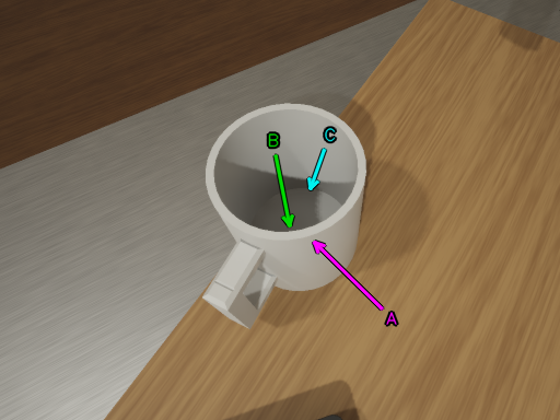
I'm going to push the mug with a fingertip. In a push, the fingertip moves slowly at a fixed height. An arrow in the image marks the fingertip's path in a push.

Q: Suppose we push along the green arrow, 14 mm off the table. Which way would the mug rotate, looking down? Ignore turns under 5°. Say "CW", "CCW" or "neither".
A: neither
